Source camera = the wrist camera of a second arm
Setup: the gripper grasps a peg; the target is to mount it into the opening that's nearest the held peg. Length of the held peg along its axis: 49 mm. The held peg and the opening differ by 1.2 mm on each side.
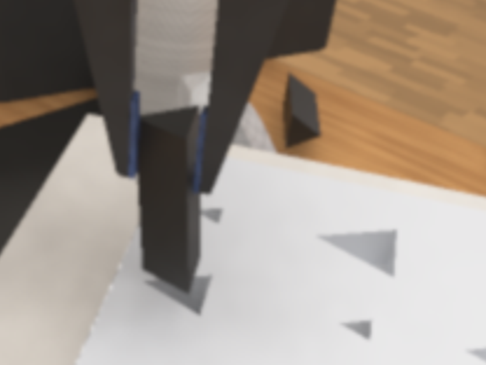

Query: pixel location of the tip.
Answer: (177, 273)

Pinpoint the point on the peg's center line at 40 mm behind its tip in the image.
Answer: (174, 150)

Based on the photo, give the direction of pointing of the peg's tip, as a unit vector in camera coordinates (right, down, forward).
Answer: [0.00, 0.72, 0.69]

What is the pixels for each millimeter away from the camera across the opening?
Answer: 1.9

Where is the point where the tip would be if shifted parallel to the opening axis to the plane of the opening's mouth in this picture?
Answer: (174, 296)

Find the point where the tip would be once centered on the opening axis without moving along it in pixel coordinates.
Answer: (188, 267)

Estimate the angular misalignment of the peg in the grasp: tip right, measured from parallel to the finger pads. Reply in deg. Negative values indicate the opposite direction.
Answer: 7

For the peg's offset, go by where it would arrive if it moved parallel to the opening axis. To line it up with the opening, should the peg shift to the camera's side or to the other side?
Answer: the other side

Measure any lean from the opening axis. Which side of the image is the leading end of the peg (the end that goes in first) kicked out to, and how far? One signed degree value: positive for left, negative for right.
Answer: -8°

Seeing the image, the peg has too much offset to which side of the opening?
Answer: The left

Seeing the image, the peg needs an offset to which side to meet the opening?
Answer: The right

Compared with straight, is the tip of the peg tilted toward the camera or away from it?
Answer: The tip is tilted 4° away from the camera.

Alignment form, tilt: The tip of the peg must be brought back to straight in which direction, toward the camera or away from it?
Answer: The tip must be brought back 4° toward the camera.
